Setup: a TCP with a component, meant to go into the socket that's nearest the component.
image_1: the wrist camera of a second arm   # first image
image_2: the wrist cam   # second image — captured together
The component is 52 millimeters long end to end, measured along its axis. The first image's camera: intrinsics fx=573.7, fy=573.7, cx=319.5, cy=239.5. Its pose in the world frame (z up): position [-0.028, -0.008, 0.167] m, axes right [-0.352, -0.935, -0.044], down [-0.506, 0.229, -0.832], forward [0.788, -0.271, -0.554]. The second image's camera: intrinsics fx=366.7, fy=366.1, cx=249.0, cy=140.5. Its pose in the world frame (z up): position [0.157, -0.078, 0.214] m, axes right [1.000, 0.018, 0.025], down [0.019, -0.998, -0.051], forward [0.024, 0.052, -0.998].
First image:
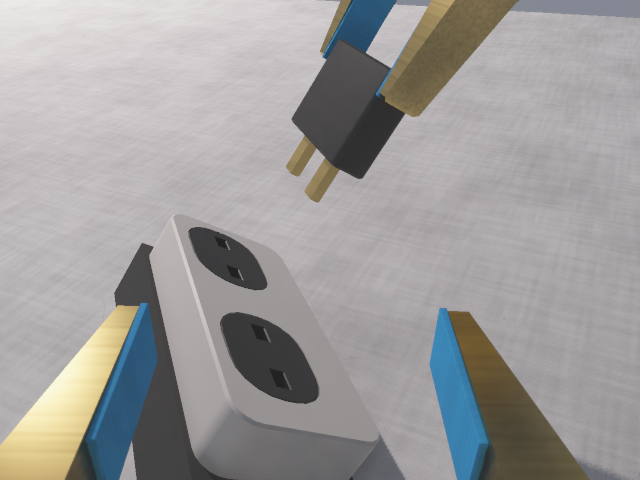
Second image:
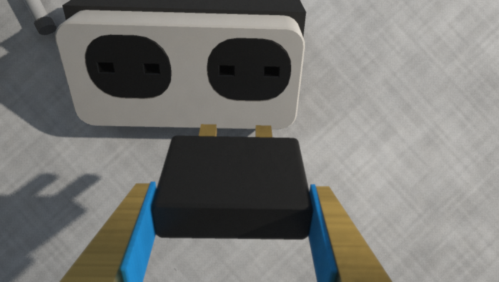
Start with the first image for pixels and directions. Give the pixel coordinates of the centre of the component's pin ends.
[300, 184]
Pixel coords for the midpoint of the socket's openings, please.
[228, 257]
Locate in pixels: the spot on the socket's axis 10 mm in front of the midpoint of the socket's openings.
[240, 237]
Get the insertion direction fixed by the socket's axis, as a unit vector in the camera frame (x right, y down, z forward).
[-0.53, 0.80, 0.28]
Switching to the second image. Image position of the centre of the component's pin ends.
[236, 128]
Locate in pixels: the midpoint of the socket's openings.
[249, 71]
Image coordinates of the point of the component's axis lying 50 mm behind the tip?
[232, 218]
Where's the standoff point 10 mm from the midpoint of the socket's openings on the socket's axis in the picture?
[249, 80]
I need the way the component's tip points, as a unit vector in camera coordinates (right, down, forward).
[-0.01, -0.56, 0.83]
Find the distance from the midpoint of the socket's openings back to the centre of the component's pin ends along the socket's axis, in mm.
40.9 mm
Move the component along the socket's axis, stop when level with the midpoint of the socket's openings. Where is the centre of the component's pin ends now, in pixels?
[237, 84]
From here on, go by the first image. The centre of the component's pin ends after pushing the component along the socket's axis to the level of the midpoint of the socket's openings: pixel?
[247, 270]
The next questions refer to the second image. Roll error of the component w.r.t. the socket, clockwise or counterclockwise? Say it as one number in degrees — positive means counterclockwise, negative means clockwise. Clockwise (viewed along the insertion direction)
0
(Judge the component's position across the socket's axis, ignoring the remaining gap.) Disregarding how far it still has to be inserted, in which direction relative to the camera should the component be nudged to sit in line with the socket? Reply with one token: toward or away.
toward
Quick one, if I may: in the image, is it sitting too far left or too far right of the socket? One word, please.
left
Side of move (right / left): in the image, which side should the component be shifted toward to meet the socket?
Right
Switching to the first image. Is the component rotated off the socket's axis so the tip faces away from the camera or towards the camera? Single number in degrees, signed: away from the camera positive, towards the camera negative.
0
